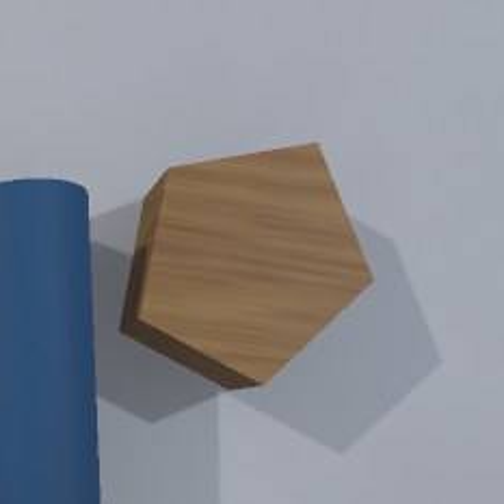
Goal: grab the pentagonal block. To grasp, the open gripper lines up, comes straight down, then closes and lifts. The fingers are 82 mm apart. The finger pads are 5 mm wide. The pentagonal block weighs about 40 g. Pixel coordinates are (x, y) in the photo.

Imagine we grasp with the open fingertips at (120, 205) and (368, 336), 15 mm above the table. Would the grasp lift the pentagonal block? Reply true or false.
true
